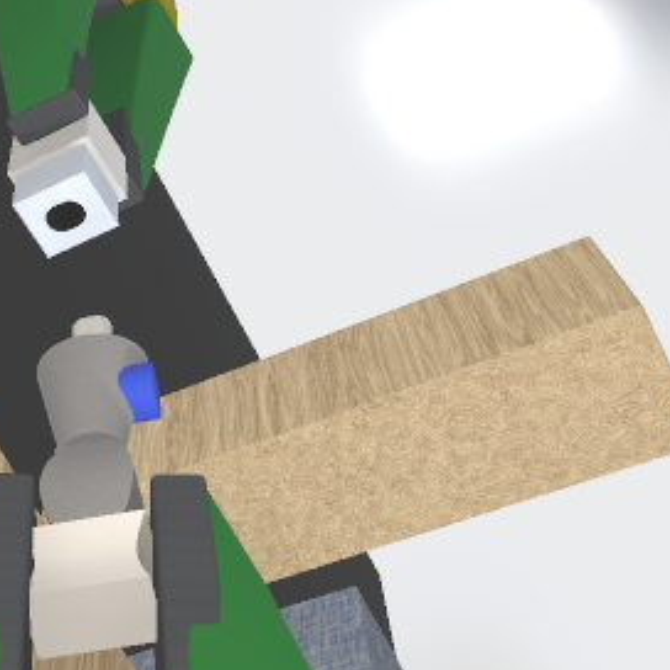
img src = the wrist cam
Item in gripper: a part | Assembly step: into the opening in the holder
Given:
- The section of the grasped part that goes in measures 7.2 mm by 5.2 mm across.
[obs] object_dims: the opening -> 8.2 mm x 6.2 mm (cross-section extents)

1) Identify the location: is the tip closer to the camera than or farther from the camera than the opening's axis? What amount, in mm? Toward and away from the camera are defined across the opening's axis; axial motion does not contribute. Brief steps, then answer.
Tip at [92, 327], opening at [65, 216]
Gap along the axis ≈ 29.5 mm
Pushed straight in, it lands at [93, 230]
Its miss has a component of 12.2 px farther from the camera
Scale that way ≈ 4.03 px/mm
Offset = 12.2 / 4.03 = 3.0 mm
Answer: Farther, 3.0 mm

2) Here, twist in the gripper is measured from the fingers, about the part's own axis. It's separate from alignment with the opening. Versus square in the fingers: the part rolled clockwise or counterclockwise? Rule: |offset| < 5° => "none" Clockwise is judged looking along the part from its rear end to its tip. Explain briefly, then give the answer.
Across its tip, its midline runs from [72, 331] to [111, 324]
Square in the fingers, that would run from [72, 327] to [111, 327]
So it's rolled about 13° counterclockwise
Answer: Counterclockwise

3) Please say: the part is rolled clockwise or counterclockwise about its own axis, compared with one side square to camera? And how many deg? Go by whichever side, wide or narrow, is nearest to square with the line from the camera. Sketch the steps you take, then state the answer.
Across its tip, its midline runs from [72, 331] to [111, 324]
Square to the camera, that would run from [72, 327] to [111, 327]
So it's rolled about 13° counterclockwise
Answer: Counterclockwise, 13°

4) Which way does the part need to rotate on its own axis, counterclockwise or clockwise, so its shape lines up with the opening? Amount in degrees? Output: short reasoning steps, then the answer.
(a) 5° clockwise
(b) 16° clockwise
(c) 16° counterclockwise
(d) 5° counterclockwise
Across its tip, its midline runs from [72, 331] to [111, 324]
Matched to the opening, that would run from [74, 335] to [109, 319]
So it's rolled about 16° clockwise
Answer: c

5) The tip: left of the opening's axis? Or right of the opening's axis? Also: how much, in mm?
Right, 6.0 mm

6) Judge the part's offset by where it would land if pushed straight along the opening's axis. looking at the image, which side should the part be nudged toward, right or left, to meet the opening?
left

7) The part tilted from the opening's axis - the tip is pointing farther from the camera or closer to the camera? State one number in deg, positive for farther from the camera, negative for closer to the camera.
1

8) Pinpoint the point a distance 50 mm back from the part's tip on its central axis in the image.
[93, 586]
